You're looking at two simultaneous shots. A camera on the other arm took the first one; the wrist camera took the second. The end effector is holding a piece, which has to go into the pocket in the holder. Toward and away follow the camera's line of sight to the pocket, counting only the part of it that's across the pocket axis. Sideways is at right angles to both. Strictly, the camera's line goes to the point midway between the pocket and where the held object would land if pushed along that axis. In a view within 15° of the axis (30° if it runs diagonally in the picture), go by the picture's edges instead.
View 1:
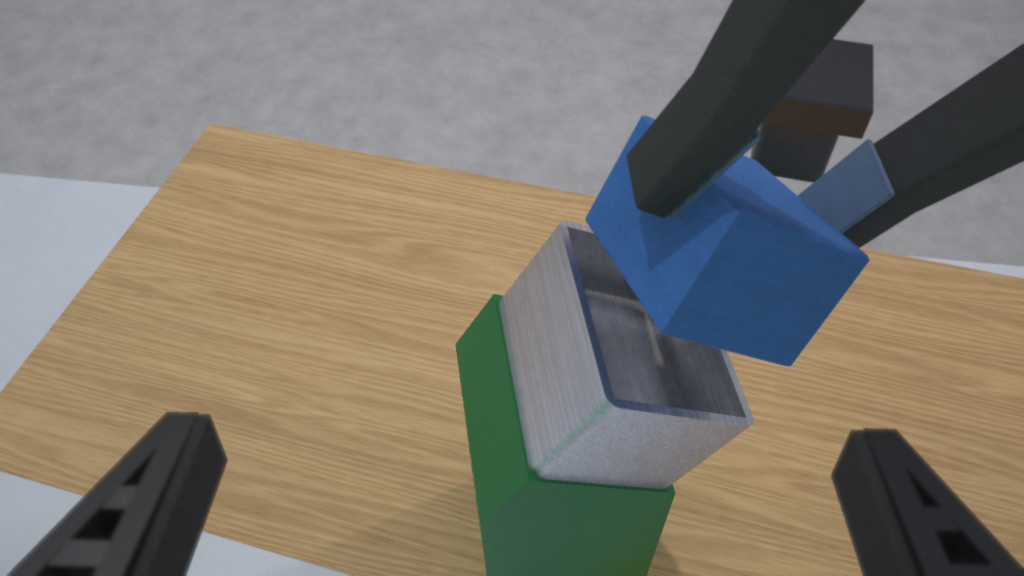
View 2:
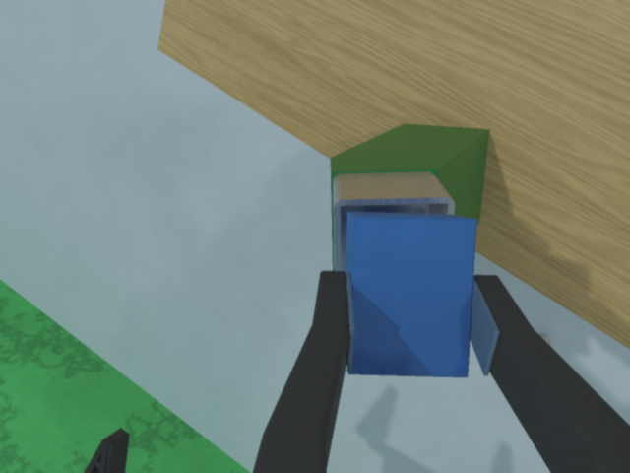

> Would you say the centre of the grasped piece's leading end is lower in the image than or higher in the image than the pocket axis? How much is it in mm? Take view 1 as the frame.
Higher, 0.5 mm

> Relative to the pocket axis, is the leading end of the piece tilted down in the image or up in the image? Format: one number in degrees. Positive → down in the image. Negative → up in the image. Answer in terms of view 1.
12

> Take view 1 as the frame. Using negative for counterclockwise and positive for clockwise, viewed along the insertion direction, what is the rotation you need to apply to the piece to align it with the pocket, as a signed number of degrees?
-3°

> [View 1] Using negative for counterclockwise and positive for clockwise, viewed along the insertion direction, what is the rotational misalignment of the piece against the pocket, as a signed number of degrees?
+3°

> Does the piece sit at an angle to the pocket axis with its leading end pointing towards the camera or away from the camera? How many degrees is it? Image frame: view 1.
Towards, 13 degrees

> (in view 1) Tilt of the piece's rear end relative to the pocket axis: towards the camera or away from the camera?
Away
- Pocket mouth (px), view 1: (653, 318)
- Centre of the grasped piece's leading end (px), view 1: (680, 290)
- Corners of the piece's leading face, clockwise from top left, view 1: (586, 222), (694, 257), (785, 366), (661, 333)
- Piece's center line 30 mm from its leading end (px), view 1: (744, 189)
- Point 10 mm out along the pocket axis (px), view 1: (676, 296)
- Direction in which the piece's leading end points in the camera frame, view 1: [-0.42, 0.80, 0.42]
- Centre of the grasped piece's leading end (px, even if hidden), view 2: (395, 280)
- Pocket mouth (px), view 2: (392, 267)
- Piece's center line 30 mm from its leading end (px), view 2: (410, 297)
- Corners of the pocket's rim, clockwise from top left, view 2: (340, 205), (448, 203), (438, 323), (341, 324)
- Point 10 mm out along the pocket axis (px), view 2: (395, 279)
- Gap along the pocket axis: 11.8 mm
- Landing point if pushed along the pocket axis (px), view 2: (391, 266)
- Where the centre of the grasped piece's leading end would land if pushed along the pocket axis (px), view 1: (653, 317)
